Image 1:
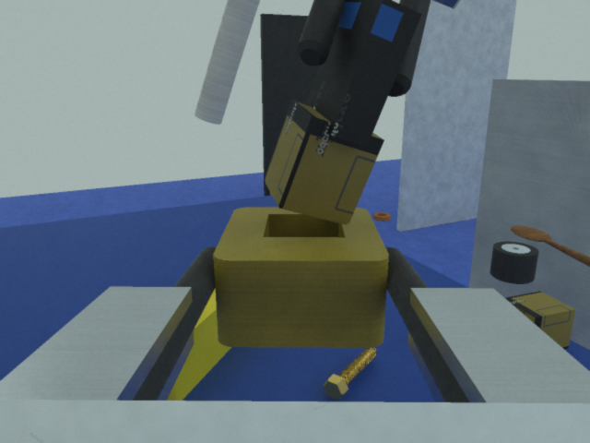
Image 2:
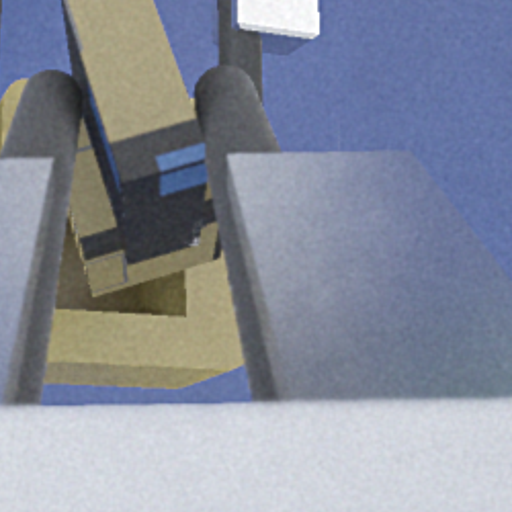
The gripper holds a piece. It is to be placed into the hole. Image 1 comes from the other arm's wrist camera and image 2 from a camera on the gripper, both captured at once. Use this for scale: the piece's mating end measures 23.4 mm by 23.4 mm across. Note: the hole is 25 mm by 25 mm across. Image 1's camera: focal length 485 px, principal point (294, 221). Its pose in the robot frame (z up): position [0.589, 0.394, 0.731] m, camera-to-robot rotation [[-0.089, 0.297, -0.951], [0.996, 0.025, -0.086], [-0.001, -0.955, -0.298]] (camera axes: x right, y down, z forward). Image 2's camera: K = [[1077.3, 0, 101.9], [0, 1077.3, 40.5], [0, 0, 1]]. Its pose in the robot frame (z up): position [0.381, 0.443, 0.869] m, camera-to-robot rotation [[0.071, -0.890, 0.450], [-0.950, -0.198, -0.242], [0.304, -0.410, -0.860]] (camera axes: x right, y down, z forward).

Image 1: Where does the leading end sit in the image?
(303, 202)
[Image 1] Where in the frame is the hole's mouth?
(303, 224)
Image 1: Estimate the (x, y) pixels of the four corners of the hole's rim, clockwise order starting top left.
(268, 214), (339, 214), (345, 237), (263, 237)
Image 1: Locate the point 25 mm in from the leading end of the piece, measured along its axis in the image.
(332, 128)
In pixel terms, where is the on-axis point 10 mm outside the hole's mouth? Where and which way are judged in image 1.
(304, 195)
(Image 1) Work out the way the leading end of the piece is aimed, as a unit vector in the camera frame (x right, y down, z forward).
[-0.34, 0.88, 0.32]
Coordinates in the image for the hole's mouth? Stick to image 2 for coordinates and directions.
(121, 244)
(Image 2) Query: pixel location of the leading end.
(136, 218)
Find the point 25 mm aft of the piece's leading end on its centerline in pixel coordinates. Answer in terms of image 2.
(134, 168)
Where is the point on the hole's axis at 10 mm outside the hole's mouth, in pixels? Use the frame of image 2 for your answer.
(139, 231)
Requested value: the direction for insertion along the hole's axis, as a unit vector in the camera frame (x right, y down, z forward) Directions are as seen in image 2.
[-0.30, 0.41, 0.86]
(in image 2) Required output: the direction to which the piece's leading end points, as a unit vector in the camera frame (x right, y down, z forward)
[0.04, 0.47, 0.88]
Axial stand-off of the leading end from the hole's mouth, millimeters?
8 mm
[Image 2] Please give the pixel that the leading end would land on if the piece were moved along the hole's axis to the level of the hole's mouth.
(122, 230)
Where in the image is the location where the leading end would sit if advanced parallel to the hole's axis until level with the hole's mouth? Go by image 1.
(303, 227)
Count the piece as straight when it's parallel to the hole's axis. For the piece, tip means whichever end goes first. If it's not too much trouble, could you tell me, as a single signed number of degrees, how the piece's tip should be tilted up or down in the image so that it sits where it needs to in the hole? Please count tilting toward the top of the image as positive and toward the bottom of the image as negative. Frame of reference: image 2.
+2°
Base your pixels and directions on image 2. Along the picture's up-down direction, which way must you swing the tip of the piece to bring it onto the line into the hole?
Upward
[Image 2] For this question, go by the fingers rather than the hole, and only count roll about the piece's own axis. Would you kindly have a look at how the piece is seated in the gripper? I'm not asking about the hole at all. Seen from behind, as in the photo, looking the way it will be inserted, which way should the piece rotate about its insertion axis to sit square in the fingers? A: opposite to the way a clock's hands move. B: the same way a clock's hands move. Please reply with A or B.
B
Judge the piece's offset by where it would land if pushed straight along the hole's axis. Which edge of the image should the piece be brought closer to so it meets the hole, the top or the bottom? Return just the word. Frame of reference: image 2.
bottom
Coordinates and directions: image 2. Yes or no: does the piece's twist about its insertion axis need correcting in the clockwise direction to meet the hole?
Yes
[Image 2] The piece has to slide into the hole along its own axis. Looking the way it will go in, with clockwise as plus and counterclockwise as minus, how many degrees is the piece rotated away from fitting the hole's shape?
-16°
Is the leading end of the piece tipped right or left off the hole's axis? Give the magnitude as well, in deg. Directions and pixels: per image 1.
20° left
